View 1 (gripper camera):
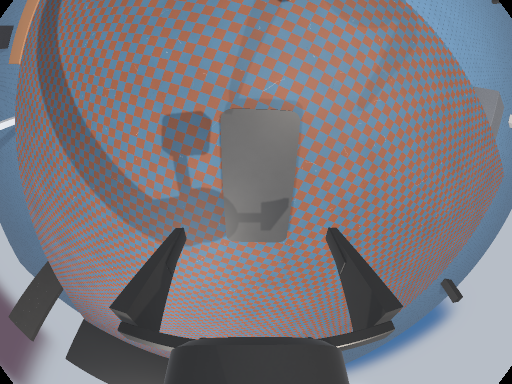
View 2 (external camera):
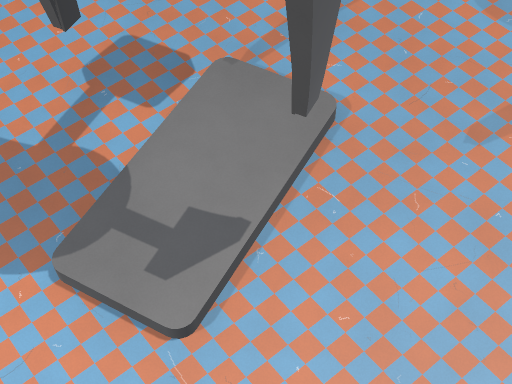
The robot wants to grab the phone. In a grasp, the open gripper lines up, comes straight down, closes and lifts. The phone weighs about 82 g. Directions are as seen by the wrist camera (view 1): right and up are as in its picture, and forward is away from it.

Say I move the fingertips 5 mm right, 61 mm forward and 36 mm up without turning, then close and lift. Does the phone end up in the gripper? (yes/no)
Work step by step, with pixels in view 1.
Open fingertips: (210, 186) and (311, 186)
Their height above the table: 13 mm
Way in: clear.
Between the pads: nothing. They close 4 mm short of it.
Answer: no
